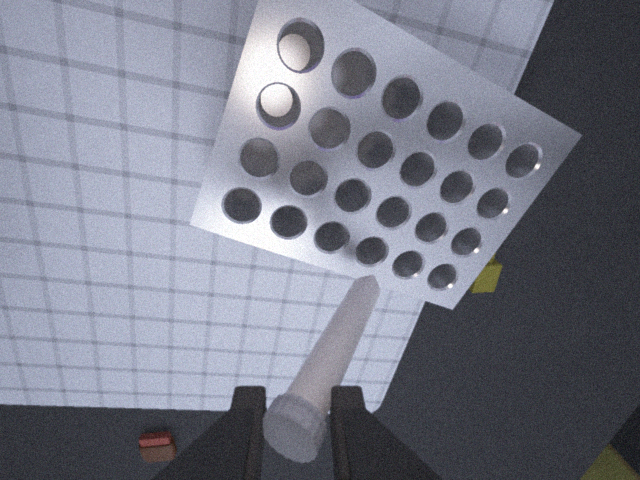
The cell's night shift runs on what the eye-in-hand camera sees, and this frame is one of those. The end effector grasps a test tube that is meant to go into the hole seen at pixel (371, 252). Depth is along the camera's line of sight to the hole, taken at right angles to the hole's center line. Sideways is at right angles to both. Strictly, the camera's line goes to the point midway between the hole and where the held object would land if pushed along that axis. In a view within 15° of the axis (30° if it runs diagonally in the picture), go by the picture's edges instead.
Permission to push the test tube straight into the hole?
Not yet. Tilt the test tube's back end 25° to the right and 18° away from the viewer, pivoting on its tip. Shift the test tube 6.6 mm to the right and 8.4 mm toward the viewer. Then guide it straight in.
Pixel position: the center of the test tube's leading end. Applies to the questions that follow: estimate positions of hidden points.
(372, 277)
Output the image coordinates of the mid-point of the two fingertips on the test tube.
(298, 402)
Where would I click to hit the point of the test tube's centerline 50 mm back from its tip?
(344, 329)
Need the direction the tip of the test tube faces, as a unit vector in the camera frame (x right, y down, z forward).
[0.41, -0.37, 0.83]
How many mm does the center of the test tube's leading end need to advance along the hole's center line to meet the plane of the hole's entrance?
11.1 mm
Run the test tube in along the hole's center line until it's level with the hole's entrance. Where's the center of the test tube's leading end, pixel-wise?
(367, 267)
